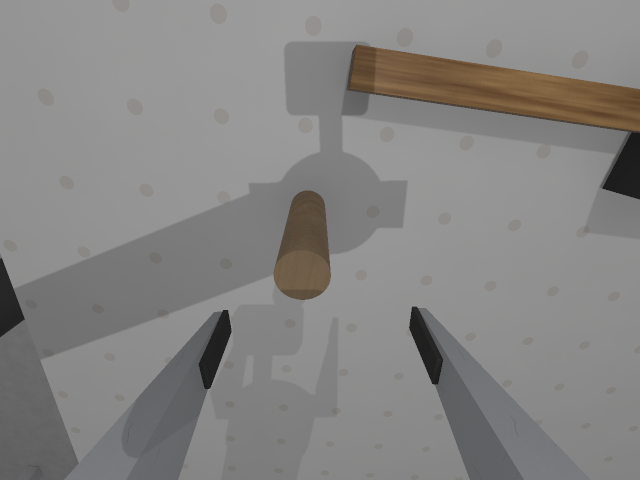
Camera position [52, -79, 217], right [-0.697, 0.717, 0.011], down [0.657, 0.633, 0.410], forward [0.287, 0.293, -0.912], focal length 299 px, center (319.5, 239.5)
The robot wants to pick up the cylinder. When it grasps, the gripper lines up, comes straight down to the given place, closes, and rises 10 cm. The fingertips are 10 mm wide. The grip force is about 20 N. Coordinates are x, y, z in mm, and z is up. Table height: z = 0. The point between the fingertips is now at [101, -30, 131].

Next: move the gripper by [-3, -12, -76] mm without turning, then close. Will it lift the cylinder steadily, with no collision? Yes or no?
Yes

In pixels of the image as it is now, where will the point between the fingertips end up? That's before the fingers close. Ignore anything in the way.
[307, 218]

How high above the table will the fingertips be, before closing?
56 mm
